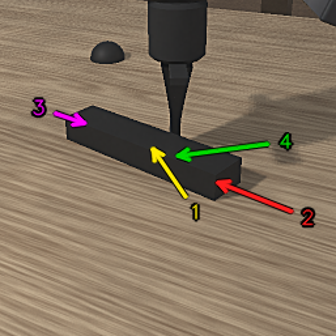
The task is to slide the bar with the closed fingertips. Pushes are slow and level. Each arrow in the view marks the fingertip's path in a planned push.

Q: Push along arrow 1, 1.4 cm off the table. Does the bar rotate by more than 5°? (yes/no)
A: yes
